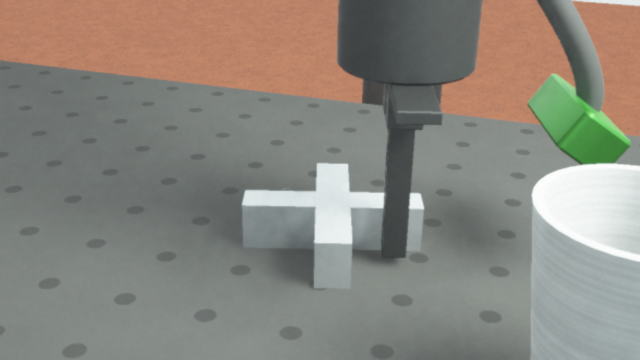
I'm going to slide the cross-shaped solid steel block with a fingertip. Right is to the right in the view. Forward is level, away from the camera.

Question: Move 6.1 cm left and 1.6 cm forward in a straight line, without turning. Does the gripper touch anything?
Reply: Yes.
